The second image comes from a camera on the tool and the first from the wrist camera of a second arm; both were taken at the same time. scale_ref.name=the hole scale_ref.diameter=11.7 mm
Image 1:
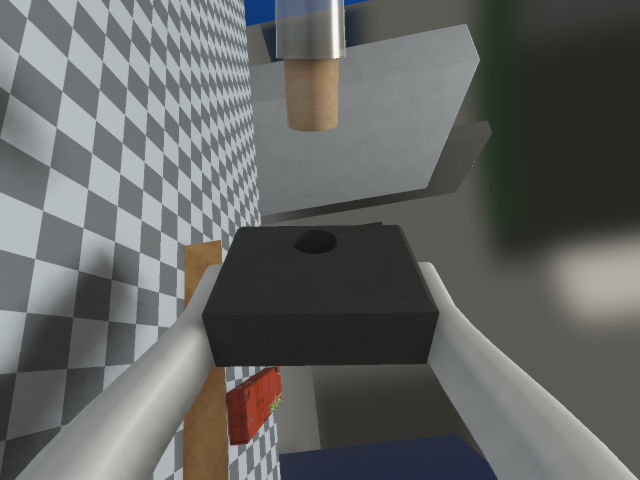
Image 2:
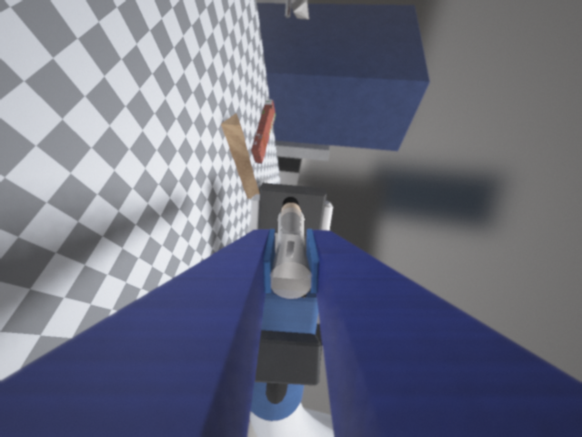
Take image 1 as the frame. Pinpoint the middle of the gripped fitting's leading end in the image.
(312, 125)
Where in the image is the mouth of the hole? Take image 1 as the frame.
(315, 241)
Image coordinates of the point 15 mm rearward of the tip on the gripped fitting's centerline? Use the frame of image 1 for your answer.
(310, 48)
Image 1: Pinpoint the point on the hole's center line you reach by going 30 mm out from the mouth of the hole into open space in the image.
(312, 119)
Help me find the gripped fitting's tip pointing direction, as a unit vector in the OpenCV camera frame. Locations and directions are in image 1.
[0.01, 0.85, 0.53]
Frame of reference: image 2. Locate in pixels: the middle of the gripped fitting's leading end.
(290, 211)
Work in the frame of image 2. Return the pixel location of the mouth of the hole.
(290, 204)
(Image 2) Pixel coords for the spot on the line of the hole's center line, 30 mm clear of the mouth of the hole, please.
(290, 219)
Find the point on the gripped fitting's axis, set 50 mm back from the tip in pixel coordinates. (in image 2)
(290, 253)
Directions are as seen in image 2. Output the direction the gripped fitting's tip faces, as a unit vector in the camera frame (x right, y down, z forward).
[0.00, -0.36, 0.93]
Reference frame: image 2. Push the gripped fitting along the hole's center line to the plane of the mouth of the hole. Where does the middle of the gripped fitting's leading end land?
(290, 198)
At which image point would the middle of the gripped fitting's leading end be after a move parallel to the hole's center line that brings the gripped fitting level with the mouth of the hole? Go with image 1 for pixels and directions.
(314, 232)
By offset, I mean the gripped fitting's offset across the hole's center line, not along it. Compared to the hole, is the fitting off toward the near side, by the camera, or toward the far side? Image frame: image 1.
Toward the far side, 4.4 mm.
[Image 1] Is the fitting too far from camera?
Yes
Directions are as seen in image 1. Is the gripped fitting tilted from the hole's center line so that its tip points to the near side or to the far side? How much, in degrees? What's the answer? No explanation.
0 deg
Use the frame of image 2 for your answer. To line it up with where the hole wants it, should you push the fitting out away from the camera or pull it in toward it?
Push out
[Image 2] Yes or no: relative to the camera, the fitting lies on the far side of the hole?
No
